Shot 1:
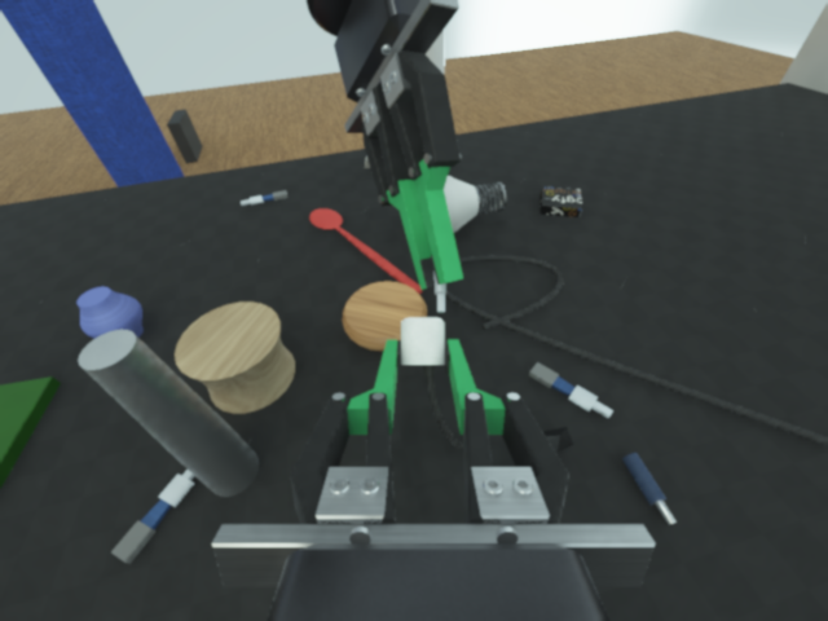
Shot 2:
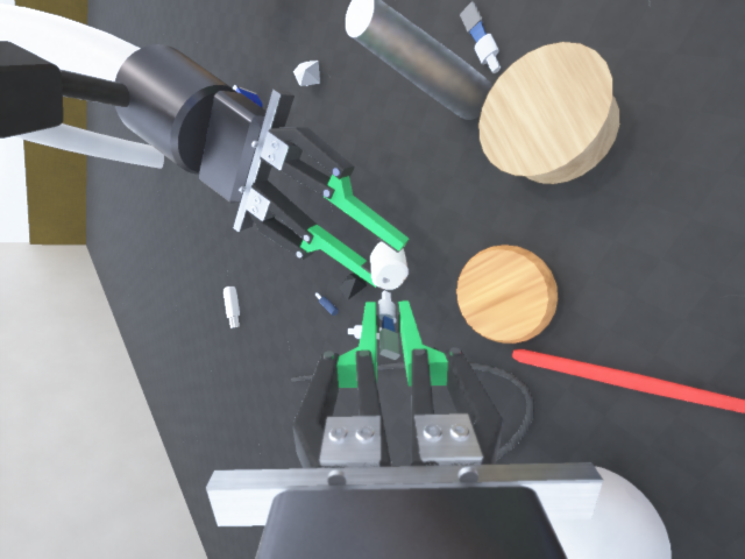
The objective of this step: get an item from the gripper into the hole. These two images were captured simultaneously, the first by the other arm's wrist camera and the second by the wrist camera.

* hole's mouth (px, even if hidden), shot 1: (428, 319)
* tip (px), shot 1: (440, 311)
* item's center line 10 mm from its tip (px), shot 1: (440, 293)
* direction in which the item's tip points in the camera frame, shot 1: [-0.01, 0.99, -0.11]
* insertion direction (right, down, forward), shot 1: [0.00, 0.99, -0.15]
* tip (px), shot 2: (386, 293)
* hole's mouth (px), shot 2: (386, 280)
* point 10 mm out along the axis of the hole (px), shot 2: (387, 290)
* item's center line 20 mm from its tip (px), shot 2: (387, 315)
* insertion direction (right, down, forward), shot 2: [-0.05, -0.62, 0.78]
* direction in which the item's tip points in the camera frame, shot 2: [0.00, -0.61, 0.79]
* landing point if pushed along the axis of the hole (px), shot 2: (385, 288)
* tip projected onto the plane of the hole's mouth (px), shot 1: (440, 319)
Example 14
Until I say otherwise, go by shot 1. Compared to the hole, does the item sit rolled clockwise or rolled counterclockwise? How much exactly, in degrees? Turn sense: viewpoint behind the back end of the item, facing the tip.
Unclear from this view: somewhere between 30.0 degrees clockwise and 6.0 degrees counterclockwise. A closer look or another angle would help.
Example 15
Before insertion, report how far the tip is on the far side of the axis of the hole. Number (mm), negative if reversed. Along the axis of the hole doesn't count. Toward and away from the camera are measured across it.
4
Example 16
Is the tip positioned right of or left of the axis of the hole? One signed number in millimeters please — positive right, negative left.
6
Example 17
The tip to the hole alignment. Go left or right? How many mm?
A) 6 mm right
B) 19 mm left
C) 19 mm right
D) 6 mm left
D
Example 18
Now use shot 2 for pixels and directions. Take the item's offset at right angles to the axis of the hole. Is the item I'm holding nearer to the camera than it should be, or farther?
It's farther than it should be.
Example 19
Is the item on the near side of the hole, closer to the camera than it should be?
No
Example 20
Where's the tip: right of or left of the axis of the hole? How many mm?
1 mm left
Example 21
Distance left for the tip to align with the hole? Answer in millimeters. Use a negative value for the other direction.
-1
